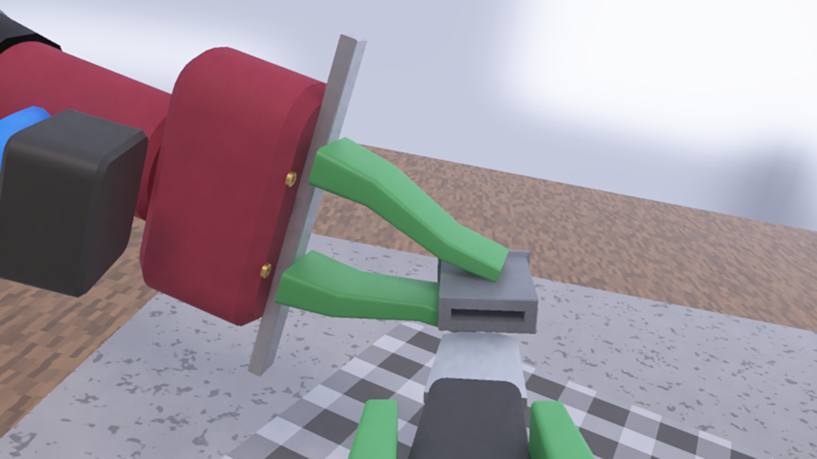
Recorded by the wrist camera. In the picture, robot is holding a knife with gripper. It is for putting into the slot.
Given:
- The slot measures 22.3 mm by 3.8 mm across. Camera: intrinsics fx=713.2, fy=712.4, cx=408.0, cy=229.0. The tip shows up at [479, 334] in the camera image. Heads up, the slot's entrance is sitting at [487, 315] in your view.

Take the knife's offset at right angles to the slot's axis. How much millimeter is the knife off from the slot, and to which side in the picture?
2.8 mm to the left
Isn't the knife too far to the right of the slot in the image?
No
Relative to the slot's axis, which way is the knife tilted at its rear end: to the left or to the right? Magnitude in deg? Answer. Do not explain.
left, 1°
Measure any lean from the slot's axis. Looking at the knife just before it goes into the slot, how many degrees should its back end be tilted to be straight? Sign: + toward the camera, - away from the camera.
-13°
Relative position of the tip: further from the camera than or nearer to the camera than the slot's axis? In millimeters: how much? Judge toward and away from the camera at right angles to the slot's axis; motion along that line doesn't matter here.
further, 2.1 mm
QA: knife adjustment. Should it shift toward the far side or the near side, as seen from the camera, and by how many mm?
Near side, 2.1 mm
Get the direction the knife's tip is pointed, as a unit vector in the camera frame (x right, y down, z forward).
[0.11, -0.06, 0.99]
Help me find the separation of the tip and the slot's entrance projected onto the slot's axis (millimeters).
8.5 mm
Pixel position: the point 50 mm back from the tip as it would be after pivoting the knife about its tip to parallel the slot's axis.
[486, 427]
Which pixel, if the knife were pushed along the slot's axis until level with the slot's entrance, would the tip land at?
[479, 322]
